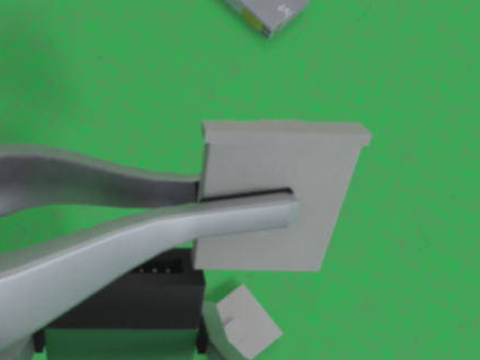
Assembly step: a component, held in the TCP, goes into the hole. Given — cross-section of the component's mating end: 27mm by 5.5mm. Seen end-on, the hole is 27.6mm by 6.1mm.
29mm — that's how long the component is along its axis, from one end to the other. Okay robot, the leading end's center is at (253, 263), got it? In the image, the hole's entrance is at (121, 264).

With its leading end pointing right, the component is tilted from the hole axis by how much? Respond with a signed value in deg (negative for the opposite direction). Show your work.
Leading end at (253, 263)
20 mm back along its center line: (273, 176)
If it were straight, that would be at (274, 177)
The difference has a component of 1.1 px left
At about 5.41 px/mm, that's 1.1 / 5.41 = 0.2 mm
Its tail end leans asin(0.2 / 20) = 1° that way, so its leading end points right
Answer: 1
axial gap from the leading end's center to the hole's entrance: 1.7 mm
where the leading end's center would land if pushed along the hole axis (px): (252, 269)
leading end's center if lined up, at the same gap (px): (121, 258)
